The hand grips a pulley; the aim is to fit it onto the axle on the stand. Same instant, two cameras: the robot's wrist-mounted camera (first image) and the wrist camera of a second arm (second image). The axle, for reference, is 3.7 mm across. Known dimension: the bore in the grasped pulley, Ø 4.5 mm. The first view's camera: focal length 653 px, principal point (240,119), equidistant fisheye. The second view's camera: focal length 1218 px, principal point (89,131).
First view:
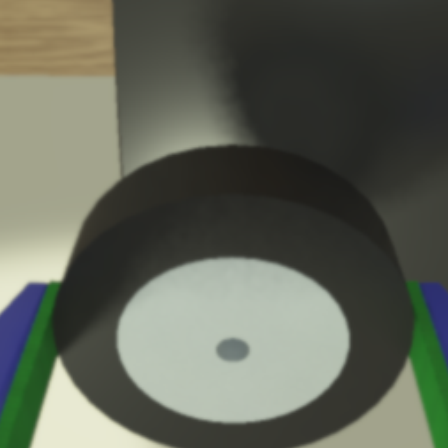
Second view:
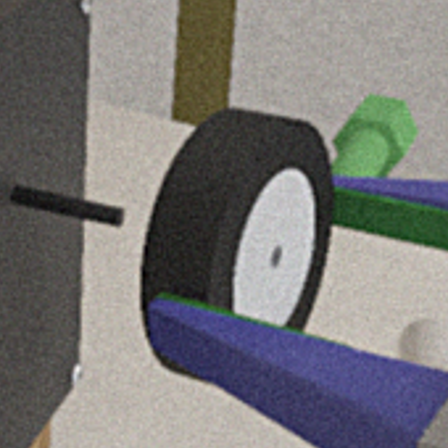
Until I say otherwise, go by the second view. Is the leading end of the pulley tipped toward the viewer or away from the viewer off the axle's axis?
away
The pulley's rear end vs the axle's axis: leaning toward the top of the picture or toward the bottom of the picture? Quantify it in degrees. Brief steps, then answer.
Leading end at (209,240)
10 mm back along its center line: (259,253)
If it were straight, that would be at (263,252)
The difference has a component of 1.3 px toward the bottom of the picture
At about 5.79 px/mm, that's 1.3 / 5.79 = 0.2 mm
Its rear end leans asin(0.2 / 10) = 1° that way, so its leading end points toward the top of the picture
Answer: 1 degree down
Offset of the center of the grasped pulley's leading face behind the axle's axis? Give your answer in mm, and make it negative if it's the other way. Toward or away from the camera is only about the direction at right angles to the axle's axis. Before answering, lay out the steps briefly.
The second view: leading end at (209,240), axle at (121,218)
The first view: leading end at (233,287), axle at (269,249)
Let g be the gap along the axis, d the offset away from the second view's camera, and s the offset downward in the second view
s ≈ 0.5 mm
In the second view it looks 15.9 mm out along the axis: 0.95 g + 0.31 d = 15.9
In the first view it looks -3.3 mm across the axis (right is positive): -0.96 d + 0.28 s = -3.3
Solving: g = 15.6 mm, d = 3.6 mm
Answer: 3.6
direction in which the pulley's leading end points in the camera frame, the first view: [0.00, -0.42, 0.91]
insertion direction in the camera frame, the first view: [0.20, -0.33, 0.92]
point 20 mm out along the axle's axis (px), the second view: (229,241)
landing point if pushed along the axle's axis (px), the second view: (127,222)
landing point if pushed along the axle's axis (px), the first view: (253,236)
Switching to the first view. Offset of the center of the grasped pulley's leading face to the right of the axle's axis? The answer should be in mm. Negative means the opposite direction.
-3.4
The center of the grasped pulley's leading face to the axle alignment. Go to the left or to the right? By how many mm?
3.4 mm right
